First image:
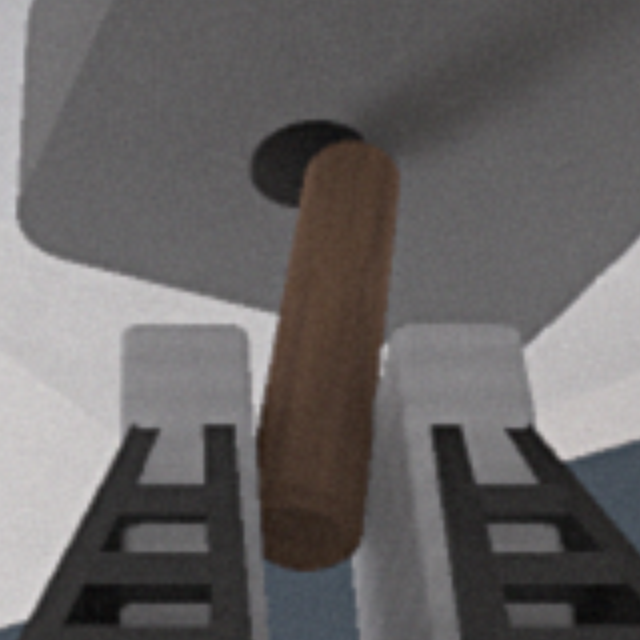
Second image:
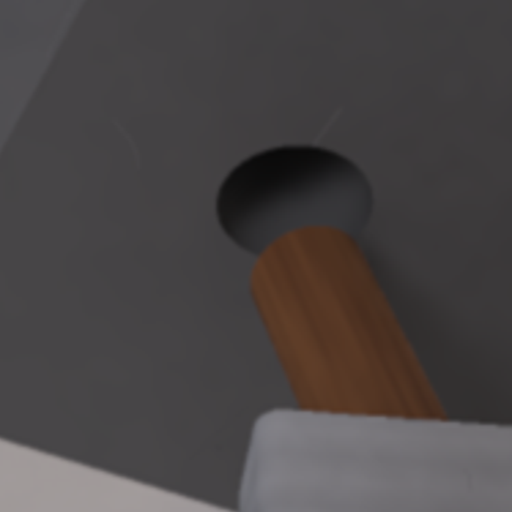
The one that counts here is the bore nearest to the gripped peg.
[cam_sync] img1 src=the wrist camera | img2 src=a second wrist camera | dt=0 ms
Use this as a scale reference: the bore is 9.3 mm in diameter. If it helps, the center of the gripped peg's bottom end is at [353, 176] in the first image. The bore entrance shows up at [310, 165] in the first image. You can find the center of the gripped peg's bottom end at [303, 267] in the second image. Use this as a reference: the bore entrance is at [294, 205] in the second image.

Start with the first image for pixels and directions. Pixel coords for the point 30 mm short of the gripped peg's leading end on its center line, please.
[312, 448]
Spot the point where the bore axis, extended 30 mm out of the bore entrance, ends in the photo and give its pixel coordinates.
[344, 501]
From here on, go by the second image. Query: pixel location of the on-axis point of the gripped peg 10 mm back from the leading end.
[351, 369]
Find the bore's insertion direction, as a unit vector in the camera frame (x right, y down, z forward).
[0.00, -0.84, 0.54]
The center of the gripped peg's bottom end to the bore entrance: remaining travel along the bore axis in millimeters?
2.1 mm
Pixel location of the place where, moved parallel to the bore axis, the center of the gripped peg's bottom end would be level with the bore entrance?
[302, 242]
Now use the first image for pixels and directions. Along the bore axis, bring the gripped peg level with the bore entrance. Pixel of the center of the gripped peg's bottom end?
[350, 156]
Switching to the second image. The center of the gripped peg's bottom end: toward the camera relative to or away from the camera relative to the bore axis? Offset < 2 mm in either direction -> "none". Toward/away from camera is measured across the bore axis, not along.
away
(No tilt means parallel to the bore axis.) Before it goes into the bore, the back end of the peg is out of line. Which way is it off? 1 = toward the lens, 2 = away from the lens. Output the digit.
1
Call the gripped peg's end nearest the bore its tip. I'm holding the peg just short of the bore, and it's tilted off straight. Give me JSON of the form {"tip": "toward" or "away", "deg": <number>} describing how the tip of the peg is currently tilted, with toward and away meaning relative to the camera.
{"tip": "away", "deg": 9}
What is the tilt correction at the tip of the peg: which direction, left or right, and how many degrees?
Right, 14°
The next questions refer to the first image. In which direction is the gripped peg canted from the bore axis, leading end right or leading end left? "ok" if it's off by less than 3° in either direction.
right
